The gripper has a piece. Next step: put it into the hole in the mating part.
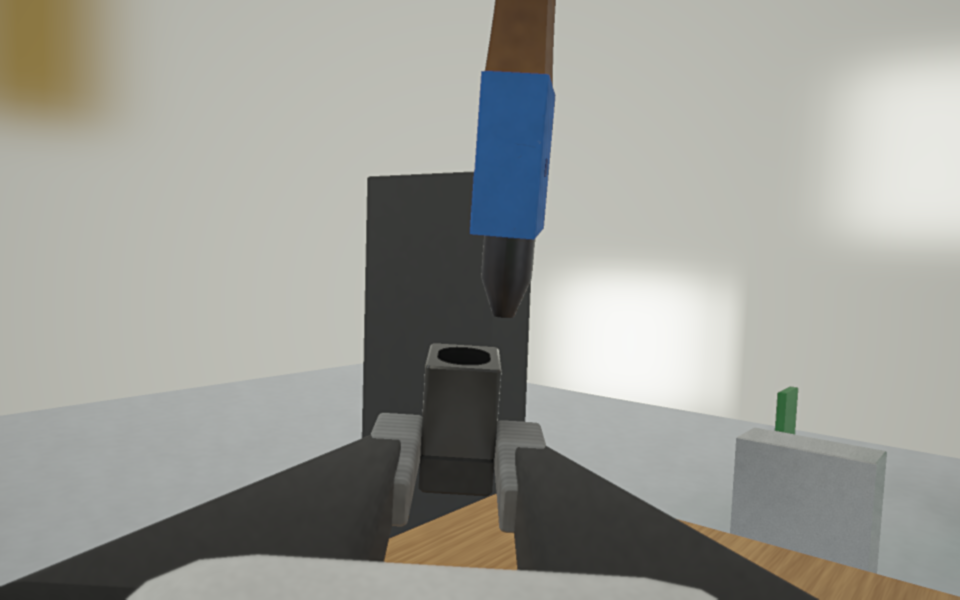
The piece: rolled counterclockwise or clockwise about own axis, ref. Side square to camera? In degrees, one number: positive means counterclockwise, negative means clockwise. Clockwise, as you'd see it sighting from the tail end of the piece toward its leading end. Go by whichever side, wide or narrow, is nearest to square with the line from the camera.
-5

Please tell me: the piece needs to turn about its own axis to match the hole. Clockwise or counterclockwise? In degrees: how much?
Counterclockwise, 9 deg

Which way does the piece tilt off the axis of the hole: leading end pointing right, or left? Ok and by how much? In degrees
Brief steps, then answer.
Leading end at [503, 315]
50 mm back along its center line: [526, 29]
If it were straight, that would be at [525, 29]
The difference has a component of 1.2 px right
At about 5.84 px/mm, that's 1.2 / 5.84 = 0.2 mm
Its tail end leans asin(0.2 / 50) = 0° that way
Final answer: 0 deg

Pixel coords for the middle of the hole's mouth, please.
[464, 355]

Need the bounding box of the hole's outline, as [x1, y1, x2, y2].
[437, 346, 490, 365]

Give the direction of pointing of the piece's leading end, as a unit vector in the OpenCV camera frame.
[-0.07, 0.98, 0.18]

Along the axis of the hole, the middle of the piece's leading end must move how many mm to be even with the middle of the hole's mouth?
8.2 mm

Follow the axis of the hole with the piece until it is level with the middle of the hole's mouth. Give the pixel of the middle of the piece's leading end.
[500, 358]
